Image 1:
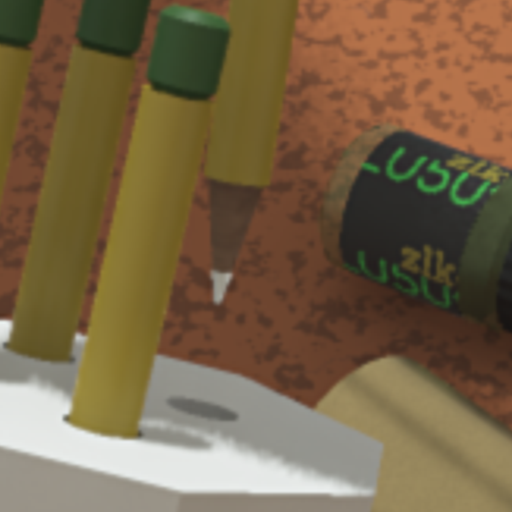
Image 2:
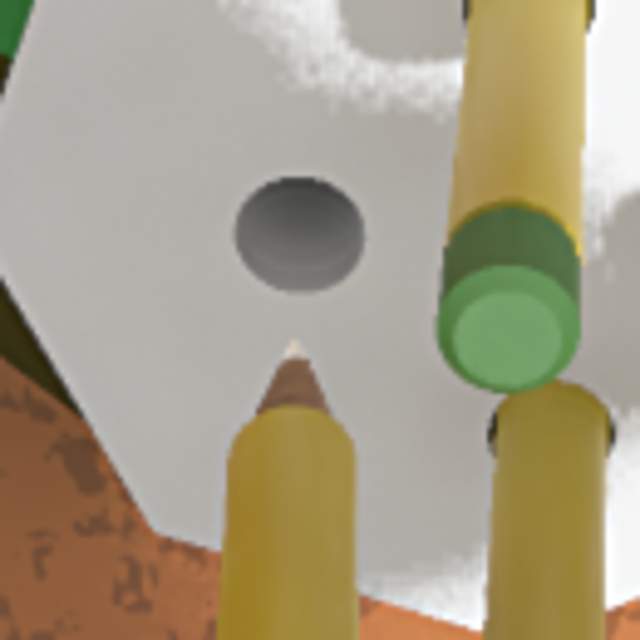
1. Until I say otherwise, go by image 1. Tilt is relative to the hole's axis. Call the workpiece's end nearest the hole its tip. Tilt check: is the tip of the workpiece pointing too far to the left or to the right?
right
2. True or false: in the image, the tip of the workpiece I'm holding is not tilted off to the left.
True
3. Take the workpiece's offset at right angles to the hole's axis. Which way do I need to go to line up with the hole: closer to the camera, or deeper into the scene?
Closer to the camera.
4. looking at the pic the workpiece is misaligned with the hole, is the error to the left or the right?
to the left
